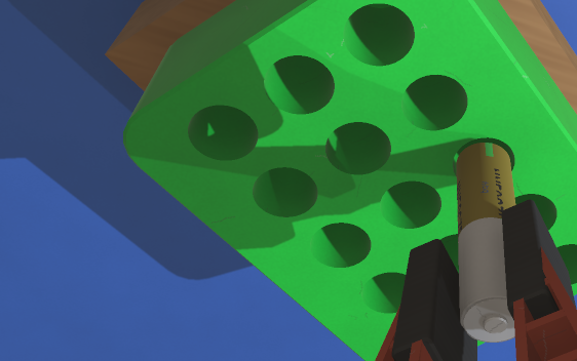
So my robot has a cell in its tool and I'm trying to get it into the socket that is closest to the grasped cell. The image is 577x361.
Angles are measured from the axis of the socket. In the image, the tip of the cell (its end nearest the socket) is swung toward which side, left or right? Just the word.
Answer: right
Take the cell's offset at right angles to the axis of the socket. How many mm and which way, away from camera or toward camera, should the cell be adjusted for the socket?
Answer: 2 mm away from the camera.
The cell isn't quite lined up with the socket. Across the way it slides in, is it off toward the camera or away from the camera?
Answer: toward
